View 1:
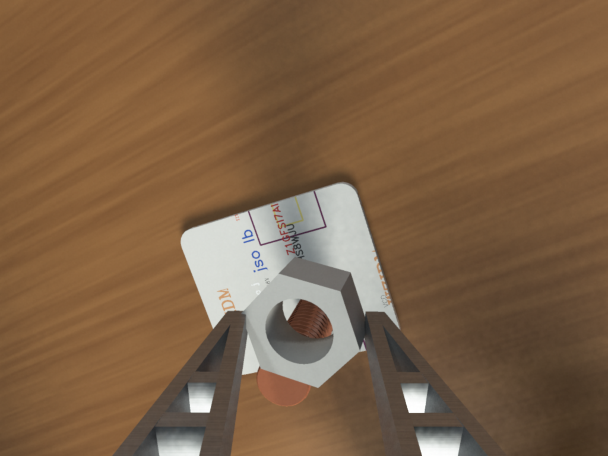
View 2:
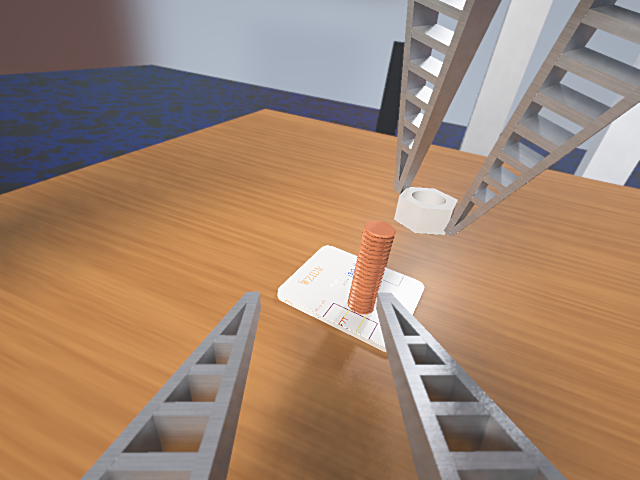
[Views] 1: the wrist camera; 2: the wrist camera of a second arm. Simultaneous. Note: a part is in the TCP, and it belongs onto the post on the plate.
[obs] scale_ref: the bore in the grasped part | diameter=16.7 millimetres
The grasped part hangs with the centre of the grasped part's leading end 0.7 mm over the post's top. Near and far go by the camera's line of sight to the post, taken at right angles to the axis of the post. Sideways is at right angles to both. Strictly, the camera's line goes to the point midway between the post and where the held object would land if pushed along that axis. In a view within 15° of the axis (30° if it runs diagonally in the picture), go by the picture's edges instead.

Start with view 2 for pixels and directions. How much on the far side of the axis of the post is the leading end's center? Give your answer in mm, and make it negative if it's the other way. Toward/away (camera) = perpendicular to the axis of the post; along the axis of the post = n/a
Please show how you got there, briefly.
View 2: leading end at (422, 221), post at (380, 227)
View 1: leading end at (313, 309), post at (282, 382)
Let g be the gap along the axis, d the offset away from view 2's camera, and s the offset to the right in view 2
s ≈ 19.0 mm
In view 2 it looks 7.8 mm out along the axis: 0.88 g + 0.48 d - 0.03 s = 7.8
In view 1 it looks -19.9 mm out along the axis: 0.58 g - 0.5 d - 0.64 s = -19.9
Solving: g = 0.7 mm, d = 16.2 mm
Final answer: 16.2

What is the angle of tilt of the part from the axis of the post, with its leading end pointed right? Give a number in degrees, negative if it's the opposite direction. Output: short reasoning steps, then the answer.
Leading end at (422, 221)
10 mm back along its center line: (427, 204)
If it were straight, that would be at (427, 204)
The difference has a component of 0.7 px left
At about 2.08 px/mm, that's 0.7 / 2.08 = 0.3 mm
Its tail end leans asin(0.3 / 10) = 2° that way, so its leading end points right
Final answer: 2

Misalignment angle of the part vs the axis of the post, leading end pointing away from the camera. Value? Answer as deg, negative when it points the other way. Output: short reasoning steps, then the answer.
If it were straight, the part would be seen about 64° from end-on
It's seen about 65° from end-on
Its tail end leans 65 - 64 = 1° away from the camera, so its leading end points toward the camera
Final answer: -1

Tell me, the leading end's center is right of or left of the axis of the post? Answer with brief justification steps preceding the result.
Leading end at (422, 221), post at (380, 227)
Gap along the axis ≈ 0.7 mm
Pushed straight on, it lands at (421, 223)
Its miss has a component of 38.9 px right
Scale that way ≈ 2.05 px/mm
Offset = 38.9 / 2.05 = 19.0 mm
Final answer: Right

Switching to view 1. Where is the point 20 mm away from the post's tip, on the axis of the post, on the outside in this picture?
(259, 428)

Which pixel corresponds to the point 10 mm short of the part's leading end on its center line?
(302, 325)

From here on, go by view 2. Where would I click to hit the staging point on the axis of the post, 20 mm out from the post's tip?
(389, 190)

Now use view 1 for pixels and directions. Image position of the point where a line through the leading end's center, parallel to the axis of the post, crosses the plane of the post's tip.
(313, 307)

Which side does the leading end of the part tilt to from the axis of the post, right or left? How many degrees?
Right, 2°
